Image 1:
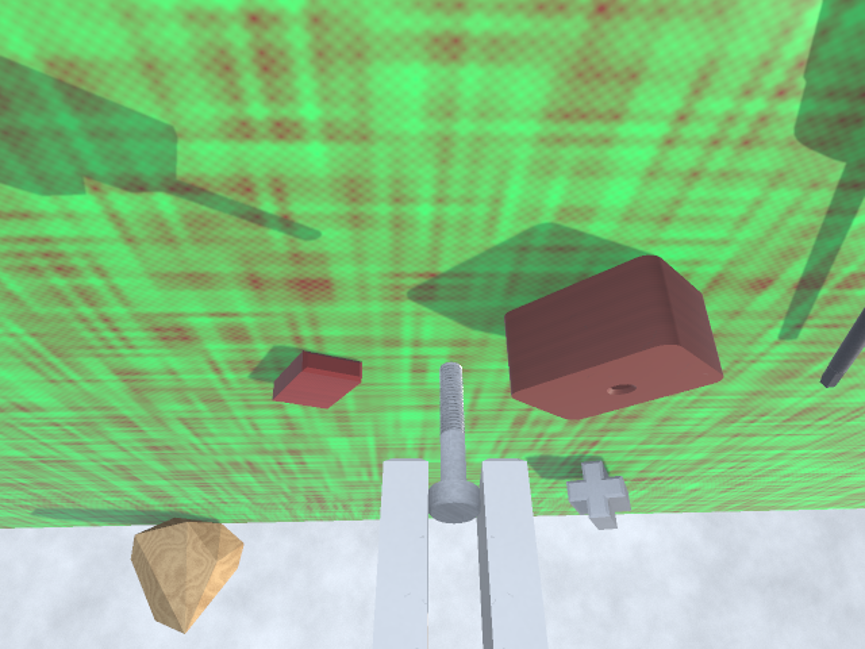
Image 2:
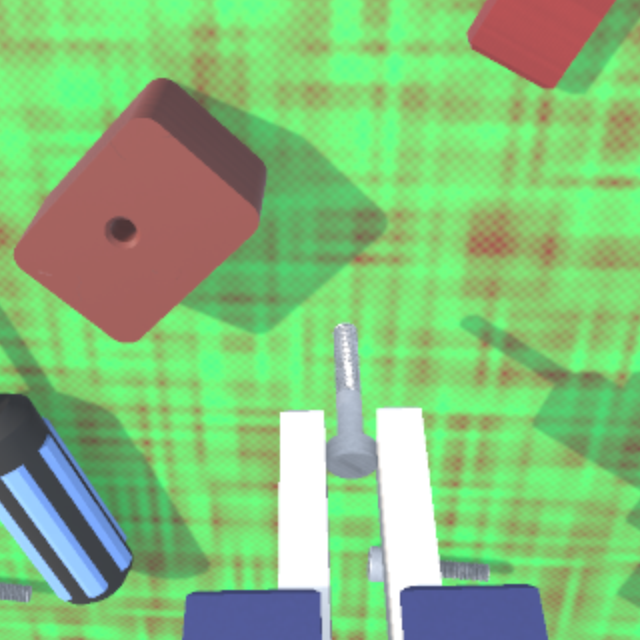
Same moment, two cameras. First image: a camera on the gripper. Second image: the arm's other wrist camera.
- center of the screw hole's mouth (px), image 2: [122, 232]
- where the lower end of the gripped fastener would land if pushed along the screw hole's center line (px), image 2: [345, 323]
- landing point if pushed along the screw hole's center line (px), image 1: [450, 358]
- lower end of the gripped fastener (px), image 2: [345, 330]
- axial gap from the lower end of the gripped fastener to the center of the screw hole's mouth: 1.9 mm
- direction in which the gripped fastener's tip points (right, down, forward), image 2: [0.01, -0.74, 0.67]
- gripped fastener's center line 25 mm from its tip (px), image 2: [351, 458]
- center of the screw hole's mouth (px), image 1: [621, 389]
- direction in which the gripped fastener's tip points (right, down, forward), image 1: [0.00, -0.74, 0.67]
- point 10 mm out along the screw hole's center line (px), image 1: [630, 438]
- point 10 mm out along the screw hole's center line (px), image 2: [109, 263]
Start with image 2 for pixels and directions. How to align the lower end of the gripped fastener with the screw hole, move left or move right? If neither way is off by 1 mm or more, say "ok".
left
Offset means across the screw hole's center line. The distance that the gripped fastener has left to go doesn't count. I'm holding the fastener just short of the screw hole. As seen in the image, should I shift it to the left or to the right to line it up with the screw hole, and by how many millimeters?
To the left, 38.1 mm
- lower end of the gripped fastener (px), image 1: [450, 368]
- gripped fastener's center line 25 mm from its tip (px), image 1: [454, 505]
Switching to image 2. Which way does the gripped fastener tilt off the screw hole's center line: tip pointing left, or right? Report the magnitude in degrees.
left, 5 deg
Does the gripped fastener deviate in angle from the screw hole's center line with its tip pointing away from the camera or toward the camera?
toward
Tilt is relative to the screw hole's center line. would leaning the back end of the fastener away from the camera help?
no
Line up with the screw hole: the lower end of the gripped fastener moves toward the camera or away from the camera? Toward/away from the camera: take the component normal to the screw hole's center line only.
toward
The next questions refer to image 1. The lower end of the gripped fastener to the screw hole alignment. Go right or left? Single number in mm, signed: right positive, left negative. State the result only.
30.4
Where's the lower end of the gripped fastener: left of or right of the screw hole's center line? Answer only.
left
